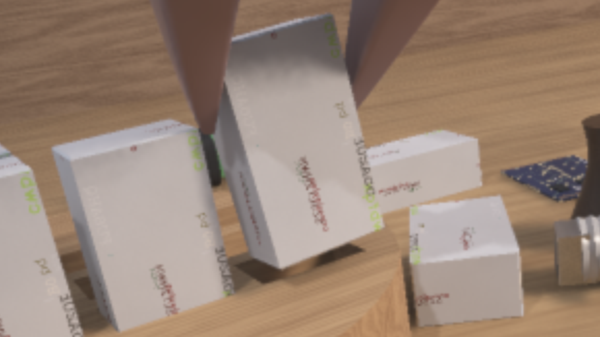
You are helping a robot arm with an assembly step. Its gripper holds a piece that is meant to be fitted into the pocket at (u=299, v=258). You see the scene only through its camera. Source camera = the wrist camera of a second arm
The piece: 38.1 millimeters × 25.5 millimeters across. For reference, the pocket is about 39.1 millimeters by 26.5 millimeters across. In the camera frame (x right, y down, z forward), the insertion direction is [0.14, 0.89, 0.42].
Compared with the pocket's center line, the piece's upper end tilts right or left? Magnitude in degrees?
left, 5°
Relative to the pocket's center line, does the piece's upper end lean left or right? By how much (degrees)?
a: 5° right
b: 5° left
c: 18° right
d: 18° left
b
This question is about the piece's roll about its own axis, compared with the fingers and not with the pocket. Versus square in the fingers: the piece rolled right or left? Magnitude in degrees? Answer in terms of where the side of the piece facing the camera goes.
left, 1°
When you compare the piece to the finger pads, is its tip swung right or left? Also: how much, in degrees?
right, 11°
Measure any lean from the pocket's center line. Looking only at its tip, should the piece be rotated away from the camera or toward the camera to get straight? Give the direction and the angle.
Away from the camera, 3°
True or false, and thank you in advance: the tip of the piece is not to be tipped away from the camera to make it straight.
False
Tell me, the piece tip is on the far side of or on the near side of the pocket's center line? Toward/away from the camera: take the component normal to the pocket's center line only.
near side
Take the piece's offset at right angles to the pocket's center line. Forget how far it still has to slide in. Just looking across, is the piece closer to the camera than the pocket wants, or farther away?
closer
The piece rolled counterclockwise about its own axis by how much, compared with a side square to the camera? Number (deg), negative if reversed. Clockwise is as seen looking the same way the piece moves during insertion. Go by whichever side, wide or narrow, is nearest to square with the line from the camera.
22
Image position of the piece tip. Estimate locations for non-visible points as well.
[316, 243]
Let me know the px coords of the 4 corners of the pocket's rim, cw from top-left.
[232, 265], [330, 234], [366, 250], [263, 284]
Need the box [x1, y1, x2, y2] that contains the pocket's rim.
[232, 234, 366, 284]
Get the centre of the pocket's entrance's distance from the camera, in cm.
29.9 cm
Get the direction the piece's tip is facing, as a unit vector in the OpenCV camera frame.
[0.24, 0.89, 0.39]
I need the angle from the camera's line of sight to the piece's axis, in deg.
74°
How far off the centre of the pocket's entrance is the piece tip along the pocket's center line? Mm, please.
8.4 mm
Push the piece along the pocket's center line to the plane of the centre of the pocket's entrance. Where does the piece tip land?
[320, 267]
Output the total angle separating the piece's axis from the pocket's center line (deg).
6°
